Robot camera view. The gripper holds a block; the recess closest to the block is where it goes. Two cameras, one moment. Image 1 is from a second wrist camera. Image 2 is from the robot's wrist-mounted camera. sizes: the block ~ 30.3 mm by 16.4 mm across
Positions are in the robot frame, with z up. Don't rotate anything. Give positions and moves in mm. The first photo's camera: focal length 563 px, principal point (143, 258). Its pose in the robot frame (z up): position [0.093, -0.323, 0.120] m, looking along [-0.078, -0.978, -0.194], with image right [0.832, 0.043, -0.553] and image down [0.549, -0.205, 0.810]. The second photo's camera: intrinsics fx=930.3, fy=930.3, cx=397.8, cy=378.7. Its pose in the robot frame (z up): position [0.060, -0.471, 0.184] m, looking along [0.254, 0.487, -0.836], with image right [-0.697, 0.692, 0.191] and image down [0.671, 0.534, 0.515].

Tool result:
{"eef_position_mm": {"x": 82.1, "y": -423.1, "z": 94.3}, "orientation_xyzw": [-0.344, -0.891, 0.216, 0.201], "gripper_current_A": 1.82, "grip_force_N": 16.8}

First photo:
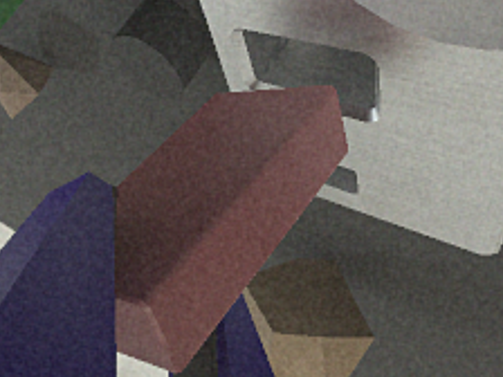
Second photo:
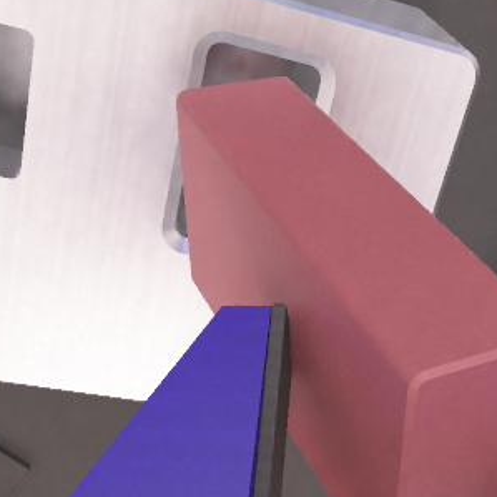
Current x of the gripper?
82.1 mm
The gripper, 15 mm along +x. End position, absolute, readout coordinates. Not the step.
{"x": 97.1, "y": -423.1, "z": 94.3}
